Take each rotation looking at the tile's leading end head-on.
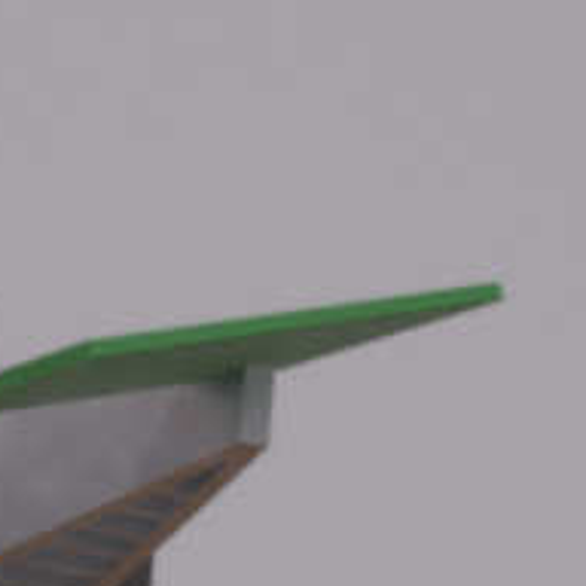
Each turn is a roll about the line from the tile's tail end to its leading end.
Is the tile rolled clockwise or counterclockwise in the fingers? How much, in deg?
17.7° counterclockwise
